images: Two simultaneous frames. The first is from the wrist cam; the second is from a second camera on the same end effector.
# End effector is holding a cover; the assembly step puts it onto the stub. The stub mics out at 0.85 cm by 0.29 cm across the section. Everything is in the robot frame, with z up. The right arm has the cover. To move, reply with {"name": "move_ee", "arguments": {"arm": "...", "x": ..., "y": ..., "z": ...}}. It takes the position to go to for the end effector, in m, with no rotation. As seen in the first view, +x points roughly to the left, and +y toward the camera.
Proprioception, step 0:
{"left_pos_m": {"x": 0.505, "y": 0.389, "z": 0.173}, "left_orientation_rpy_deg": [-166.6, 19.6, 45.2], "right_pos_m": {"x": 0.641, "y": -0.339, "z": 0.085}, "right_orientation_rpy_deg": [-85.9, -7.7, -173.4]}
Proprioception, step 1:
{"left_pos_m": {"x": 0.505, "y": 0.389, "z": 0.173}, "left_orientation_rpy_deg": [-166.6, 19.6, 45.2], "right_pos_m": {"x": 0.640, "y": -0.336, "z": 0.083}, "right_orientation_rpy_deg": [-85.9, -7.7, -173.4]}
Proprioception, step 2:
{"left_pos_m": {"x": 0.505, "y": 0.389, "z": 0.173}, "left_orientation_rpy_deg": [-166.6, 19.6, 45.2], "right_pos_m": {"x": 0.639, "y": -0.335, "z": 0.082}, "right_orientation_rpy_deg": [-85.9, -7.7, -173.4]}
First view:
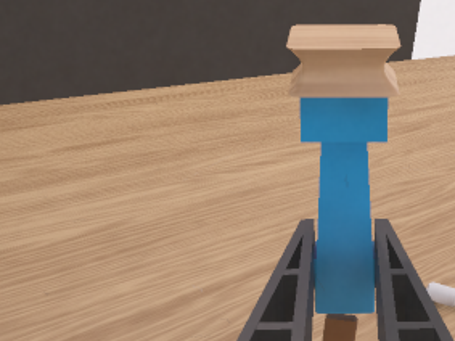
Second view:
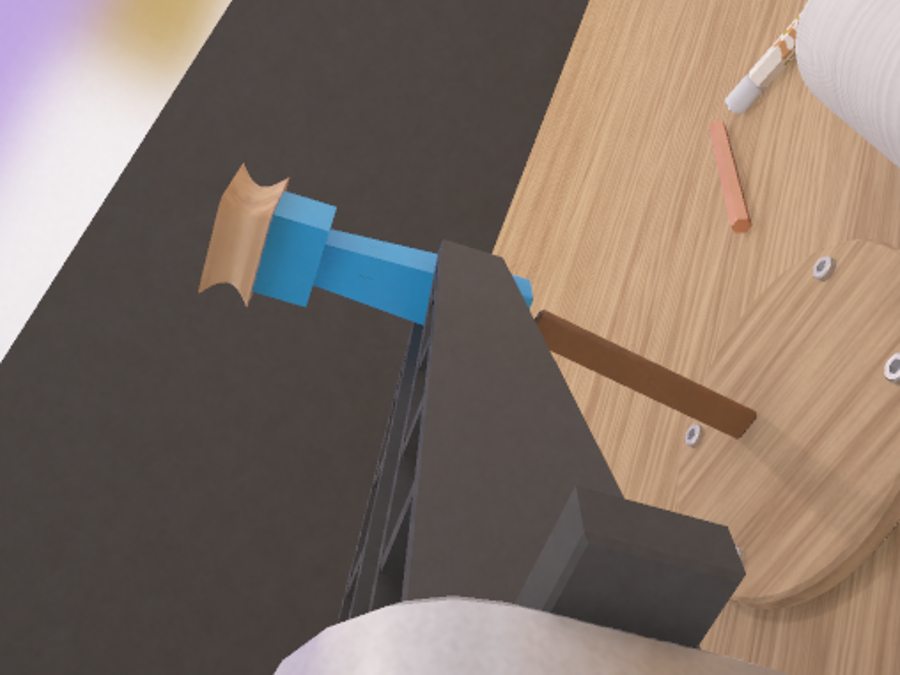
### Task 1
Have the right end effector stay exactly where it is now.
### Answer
{"name": "move_ee", "arguments": {"arm": "right", "x": 0.639, "y": -0.335, "z": 0.082}}

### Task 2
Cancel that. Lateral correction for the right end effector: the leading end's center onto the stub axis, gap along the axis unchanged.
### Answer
{"name": "move_ee", "arguments": {"arm": "right", "x": 0.639, "y": -0.335, "z": 0.082}}

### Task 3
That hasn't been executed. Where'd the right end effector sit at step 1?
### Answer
{"x": 0.640, "y": -0.336, "z": 0.083}

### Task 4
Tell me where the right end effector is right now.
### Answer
{"x": 0.639, "y": -0.335, "z": 0.082}
